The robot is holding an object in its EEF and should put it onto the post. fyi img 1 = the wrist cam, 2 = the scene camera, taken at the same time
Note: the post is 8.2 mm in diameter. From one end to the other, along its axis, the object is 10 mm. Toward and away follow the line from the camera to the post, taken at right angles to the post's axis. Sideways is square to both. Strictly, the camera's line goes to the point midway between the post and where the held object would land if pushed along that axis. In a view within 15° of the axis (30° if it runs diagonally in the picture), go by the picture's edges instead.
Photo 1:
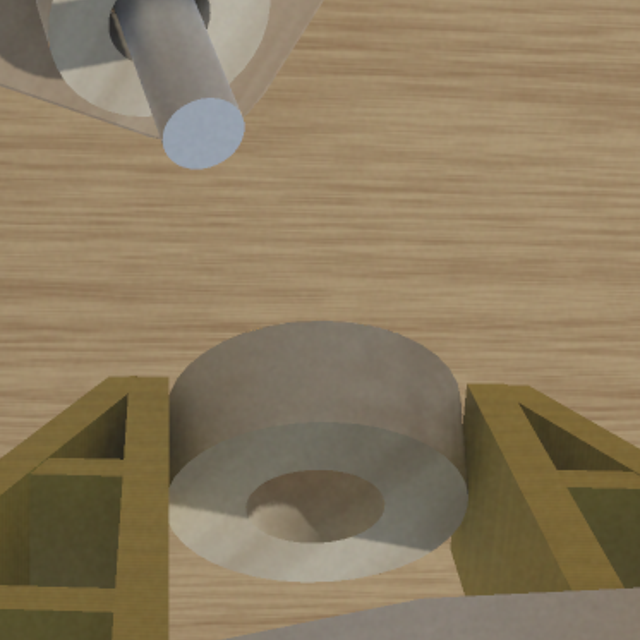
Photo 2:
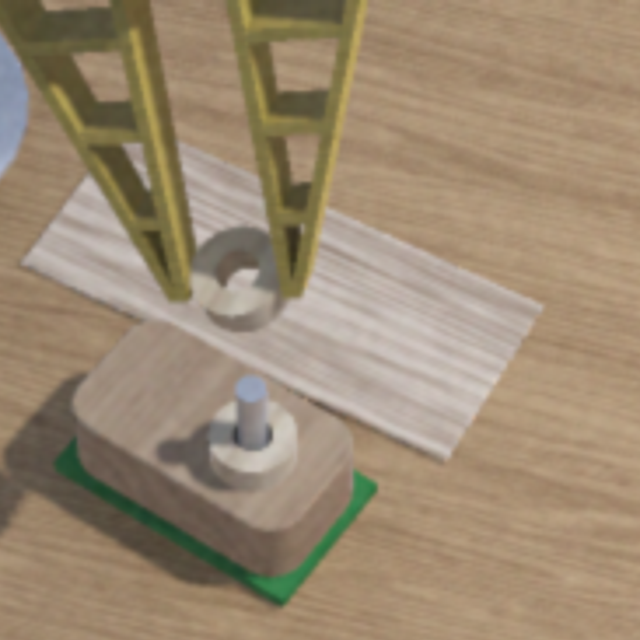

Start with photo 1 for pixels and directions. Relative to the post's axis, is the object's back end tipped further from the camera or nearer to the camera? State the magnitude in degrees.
further, 7 degrees

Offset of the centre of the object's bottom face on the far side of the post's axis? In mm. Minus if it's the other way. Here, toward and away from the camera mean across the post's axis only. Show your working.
Photo 1: leading end at [312, 407], post at [203, 134]
Photo 2: leading end at [247, 288], post at [250, 388]
Let g be the gap along the axis, d the offset away from photo 1's camera, and s the offset to the right in photo 1
s ≈ 0.3 mm
In photo 1 it looks 24.0 mm out along the axis: 0.6 g + 0.8 d = 24.0
In photo 2 it looks 24.4 mm out along the axis: 0.58 g - 0.8 d + 0.15 s = 24.4
Solving: g = 41.0 mm, d = -0.7 mm
=> -0.7

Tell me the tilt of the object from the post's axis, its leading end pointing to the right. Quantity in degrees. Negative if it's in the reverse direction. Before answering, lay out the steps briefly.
Leading end at [312, 407]
10 mm back along its center line: [315, 509]
If it were straight, that would be at [344, 492]
The difference has a component of 34.3 px to the left
At about 12.73 px/mm, that's 34.3 / 12.73 = 2.7 mm
Its back end leans asin(2.7 / 10) = 16° that way, so its leading end points to the right
=> 16
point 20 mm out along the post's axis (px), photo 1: [251, 259]
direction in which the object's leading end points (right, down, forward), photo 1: [0.06, -0.86, 0.51]
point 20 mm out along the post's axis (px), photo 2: [249, 342]
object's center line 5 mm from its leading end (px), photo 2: [241, 279]
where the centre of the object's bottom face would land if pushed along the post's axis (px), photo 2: [251, 385]
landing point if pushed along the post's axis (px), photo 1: [203, 126]
